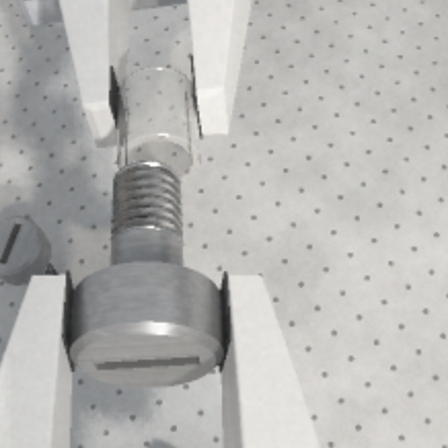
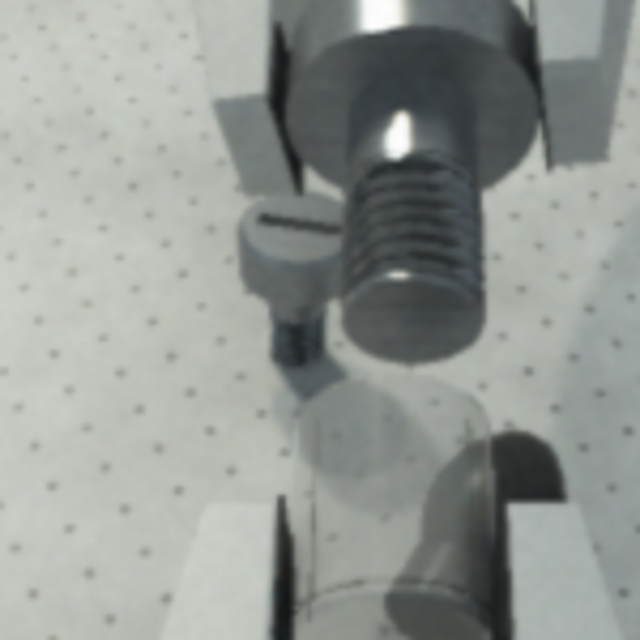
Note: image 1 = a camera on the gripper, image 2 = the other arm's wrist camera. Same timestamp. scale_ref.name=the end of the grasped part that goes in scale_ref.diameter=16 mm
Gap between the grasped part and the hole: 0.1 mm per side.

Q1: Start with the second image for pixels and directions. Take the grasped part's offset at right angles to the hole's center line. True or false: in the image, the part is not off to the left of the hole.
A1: True

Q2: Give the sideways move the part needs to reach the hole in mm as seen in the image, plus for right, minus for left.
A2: -2.2 mm

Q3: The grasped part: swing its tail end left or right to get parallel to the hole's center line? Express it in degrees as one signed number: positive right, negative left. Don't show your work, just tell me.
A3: -1
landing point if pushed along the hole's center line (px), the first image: (146, 149)
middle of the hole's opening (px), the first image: (158, 162)
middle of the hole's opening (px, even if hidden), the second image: (392, 427)
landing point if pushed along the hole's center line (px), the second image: (413, 398)
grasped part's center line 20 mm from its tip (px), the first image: (146, 253)
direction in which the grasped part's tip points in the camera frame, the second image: [-0.01, 0.90, -0.43]
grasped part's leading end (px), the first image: (146, 180)

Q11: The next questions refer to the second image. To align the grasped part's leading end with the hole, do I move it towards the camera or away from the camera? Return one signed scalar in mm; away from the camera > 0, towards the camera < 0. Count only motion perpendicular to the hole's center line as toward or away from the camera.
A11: 5.3

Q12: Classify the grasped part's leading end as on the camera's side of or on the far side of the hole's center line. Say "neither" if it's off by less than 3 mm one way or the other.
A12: camera's side
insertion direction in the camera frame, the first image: [0.00, -0.91, 0.41]
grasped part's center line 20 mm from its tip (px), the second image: (413, 188)
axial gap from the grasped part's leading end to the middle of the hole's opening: 9.6 mm
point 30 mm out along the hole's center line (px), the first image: (161, 267)
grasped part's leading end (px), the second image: (412, 324)

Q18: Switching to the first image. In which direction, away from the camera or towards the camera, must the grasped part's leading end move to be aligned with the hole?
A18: away

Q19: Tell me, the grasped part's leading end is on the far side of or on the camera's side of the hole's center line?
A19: camera's side

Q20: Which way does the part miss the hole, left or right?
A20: left
